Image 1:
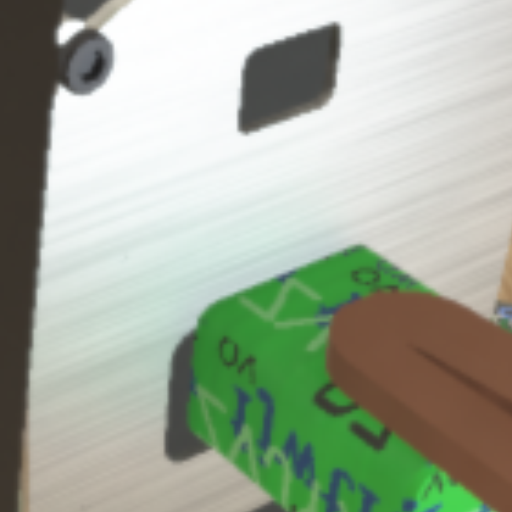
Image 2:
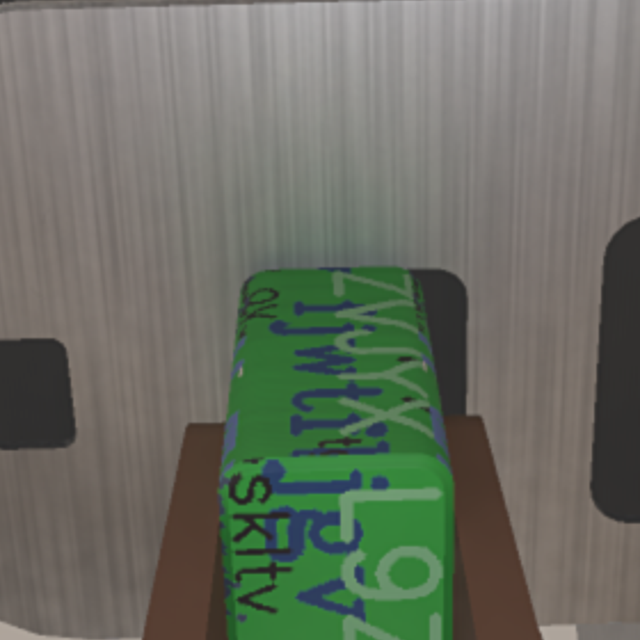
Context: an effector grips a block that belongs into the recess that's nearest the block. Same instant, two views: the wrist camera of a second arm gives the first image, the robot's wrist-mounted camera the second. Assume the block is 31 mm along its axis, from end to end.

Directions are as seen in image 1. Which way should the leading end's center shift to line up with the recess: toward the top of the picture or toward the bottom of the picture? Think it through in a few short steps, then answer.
Leading end at [275, 336], recess at [256, 368]
Gap along the axis ≈ 0.7 mm
Pushed straight in, it lands at [270, 332]
Its miss has a component of 36.5 px toward the top of the picture
Scale that way ≈ 9.74 px/mm
Offset = 36.5 / 9.74 = 3.7 mm
Answer: down
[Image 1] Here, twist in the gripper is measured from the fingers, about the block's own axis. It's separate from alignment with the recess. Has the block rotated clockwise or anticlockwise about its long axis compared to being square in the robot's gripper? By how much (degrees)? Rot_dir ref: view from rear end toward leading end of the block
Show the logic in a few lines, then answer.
Across its leading end, its midline runs from [267, 393] to [282, 274]
Square in the fingers, that would run from [267, 393] to [282, 274]
So it's rolled about 0°
Answer: 0 degrees
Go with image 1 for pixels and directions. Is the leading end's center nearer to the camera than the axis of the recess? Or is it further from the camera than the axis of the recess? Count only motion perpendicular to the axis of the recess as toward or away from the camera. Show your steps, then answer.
Image 1: leading end at [275, 336], recess at [256, 368]
Image 2: leading end at [333, 376], recess at [375, 384]
Let g be the gap along the axis, d the offset away from image 1's camera, and s the offset downward in image 1
s ≈ -3.8 mm
In image 1 it looks -0.6 mm out along the axis: 0.81 g + 0.59 d + 0.01 s = -0.6
In image 2 it looks -1.0 mm out along the axis: 0.51 g - 0.56 d + 0.65 s = -1.0
Solving: g = 0.7 mm, d = -2.0 mm
Answer: nearer
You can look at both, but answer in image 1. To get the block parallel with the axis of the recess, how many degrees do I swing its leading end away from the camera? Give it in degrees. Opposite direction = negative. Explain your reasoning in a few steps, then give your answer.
If it were straight, the block would be seen about 54° from end-on
It's seen about 54° from end-on
Its rear end leans 54 - 54 = 0°
Answer: 0
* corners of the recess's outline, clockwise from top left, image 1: [171, 337], [352, 264], [332, 395], [162, 471]
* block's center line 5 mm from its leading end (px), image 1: [306, 359]
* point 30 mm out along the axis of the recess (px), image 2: [393, 594]
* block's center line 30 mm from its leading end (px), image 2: [339, 586]
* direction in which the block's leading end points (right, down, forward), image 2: [-0.02, -0.39, 0.92]
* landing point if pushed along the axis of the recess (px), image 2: [333, 373]
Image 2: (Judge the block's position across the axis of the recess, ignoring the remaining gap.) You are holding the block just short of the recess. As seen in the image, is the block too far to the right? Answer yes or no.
No
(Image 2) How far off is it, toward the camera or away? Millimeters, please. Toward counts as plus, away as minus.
+1.5 mm
